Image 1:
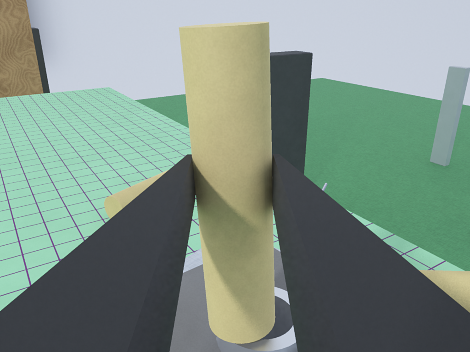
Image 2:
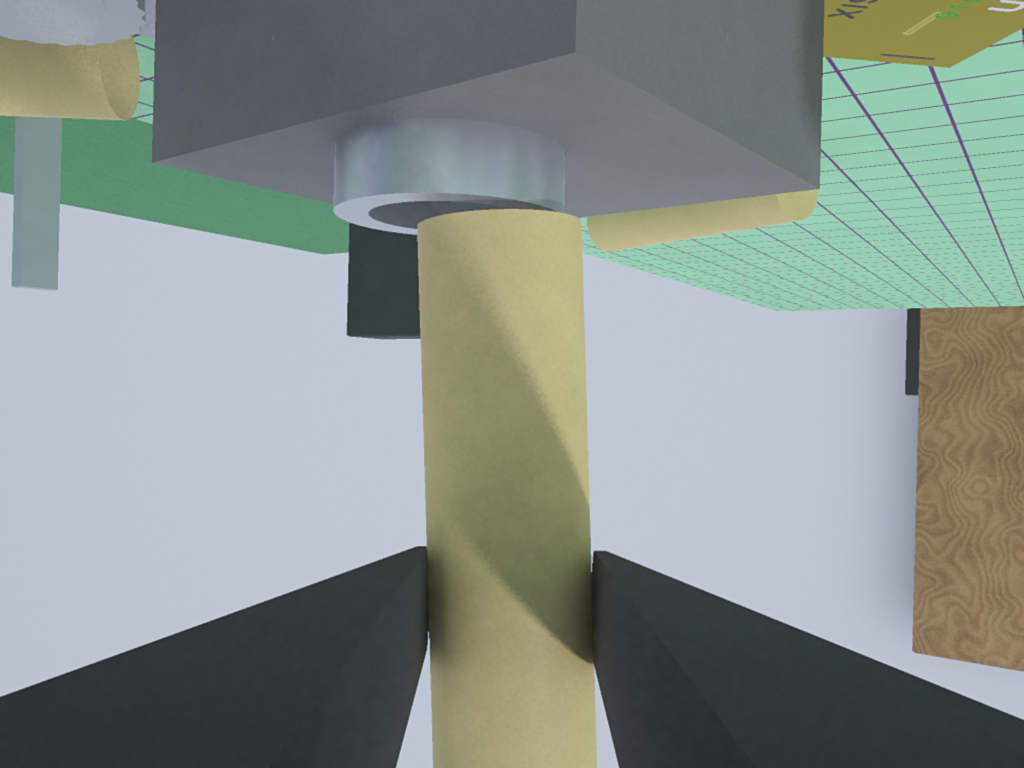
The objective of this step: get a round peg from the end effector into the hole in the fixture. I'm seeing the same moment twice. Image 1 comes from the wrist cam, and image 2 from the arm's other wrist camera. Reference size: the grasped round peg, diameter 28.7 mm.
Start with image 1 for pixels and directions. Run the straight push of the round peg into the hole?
Not yet. Swing the round peg's back end 3° right, pivoting on its tip. Move the round peg 8.8 mm right and 4.7 mm to the far side. Then push it straight in.
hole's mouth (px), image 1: (261, 314)
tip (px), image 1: (241, 317)
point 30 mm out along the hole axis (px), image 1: (263, 257)
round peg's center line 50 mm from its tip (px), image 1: (235, 216)
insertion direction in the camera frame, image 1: [0.00, 0.92, 0.39]
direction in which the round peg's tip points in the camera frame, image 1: [0.05, 0.92, 0.39]
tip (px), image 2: (499, 225)
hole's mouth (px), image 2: (449, 217)
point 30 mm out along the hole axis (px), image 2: (445, 384)
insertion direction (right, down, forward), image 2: [0.03, -1.00, 0.00]
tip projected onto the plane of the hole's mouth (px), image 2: (499, 214)
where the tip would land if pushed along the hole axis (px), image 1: (241, 321)
